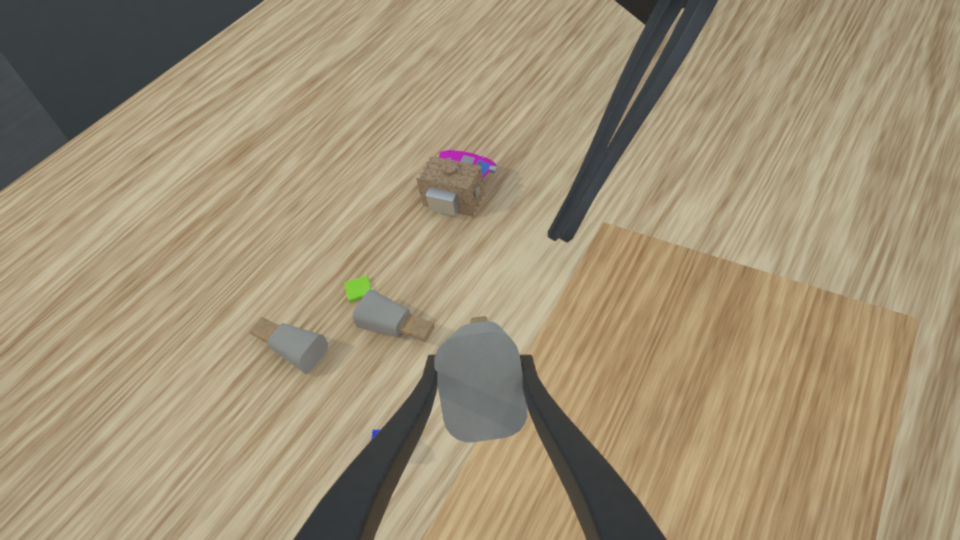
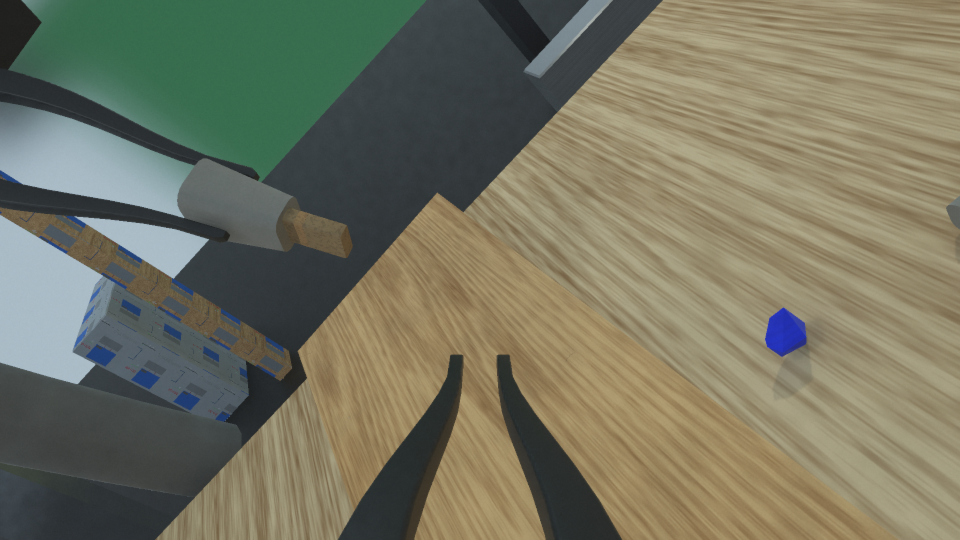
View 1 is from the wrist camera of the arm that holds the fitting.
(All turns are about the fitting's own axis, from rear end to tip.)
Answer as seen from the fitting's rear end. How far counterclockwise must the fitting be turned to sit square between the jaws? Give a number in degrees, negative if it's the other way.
-9
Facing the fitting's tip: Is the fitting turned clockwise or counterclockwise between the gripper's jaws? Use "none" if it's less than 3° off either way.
clockwise
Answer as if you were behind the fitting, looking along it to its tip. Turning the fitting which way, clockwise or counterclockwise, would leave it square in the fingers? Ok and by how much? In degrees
clockwise, 9°
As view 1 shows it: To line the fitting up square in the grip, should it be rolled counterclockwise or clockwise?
clockwise
